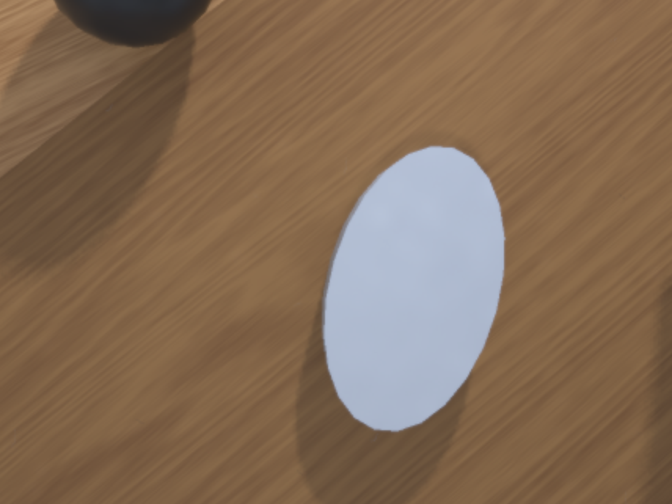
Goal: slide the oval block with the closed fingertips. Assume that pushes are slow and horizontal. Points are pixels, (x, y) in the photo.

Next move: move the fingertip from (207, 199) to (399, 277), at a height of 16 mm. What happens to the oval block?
It slides along with almost no turn.

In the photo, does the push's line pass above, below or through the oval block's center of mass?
Through it

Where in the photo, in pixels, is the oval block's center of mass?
(409, 283)

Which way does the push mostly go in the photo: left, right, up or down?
right
